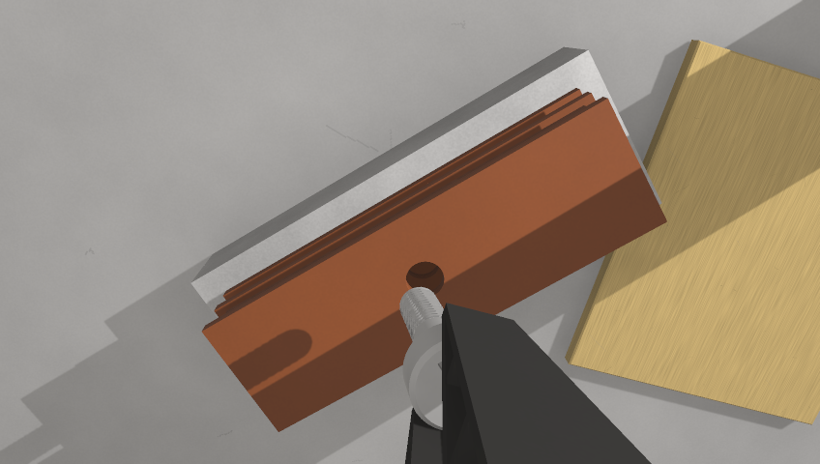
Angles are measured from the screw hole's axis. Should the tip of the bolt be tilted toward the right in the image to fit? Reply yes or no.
yes
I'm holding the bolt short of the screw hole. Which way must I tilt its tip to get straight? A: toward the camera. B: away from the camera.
A
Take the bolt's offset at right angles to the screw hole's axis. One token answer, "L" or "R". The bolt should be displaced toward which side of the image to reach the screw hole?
R
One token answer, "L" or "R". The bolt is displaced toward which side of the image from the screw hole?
L
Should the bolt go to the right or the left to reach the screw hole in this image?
The right
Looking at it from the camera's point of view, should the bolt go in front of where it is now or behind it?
behind
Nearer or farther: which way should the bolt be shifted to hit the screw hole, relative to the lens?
Farther
